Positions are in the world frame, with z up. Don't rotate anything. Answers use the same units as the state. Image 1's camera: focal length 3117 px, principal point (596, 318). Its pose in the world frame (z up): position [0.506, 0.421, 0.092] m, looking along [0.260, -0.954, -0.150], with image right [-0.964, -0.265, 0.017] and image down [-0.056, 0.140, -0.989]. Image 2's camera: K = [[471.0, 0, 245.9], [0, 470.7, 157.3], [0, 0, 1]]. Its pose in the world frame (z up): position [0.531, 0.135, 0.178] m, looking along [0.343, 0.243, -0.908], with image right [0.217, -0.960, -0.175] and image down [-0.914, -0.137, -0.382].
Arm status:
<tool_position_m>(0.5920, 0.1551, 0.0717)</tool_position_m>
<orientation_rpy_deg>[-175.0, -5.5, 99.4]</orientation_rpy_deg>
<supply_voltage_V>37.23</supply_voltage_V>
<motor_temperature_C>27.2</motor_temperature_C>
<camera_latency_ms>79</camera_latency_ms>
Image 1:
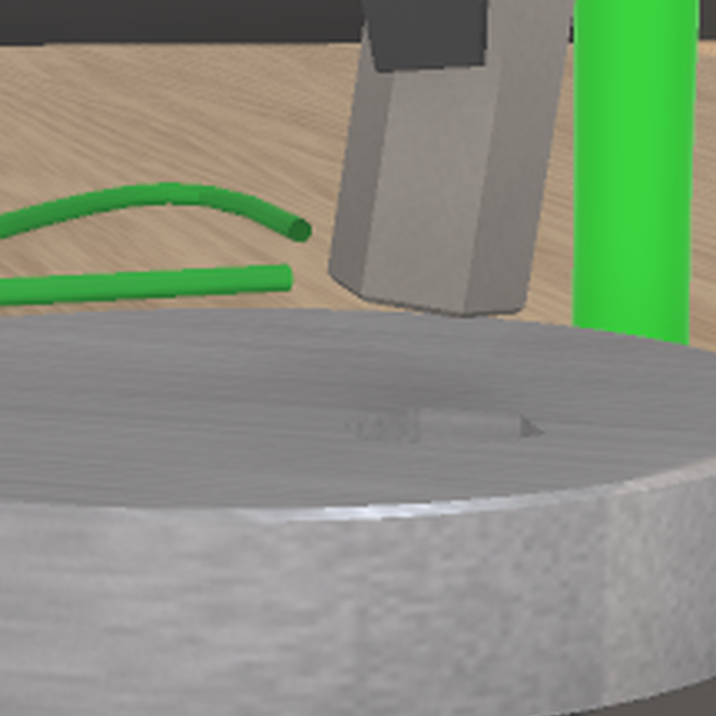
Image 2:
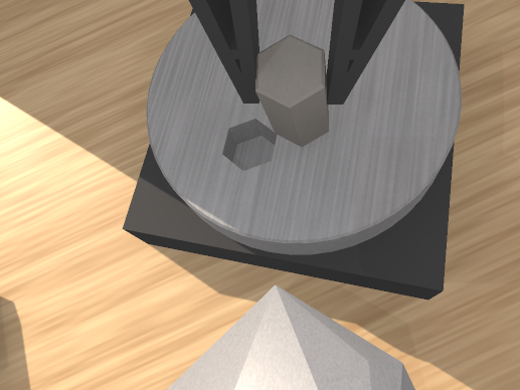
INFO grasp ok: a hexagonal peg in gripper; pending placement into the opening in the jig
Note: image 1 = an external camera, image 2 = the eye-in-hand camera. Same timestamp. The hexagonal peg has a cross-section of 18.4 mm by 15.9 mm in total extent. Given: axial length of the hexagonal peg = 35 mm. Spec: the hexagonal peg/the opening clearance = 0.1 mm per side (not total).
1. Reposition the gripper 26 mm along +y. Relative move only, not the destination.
(0.0000, 0.0260, 0.0000)
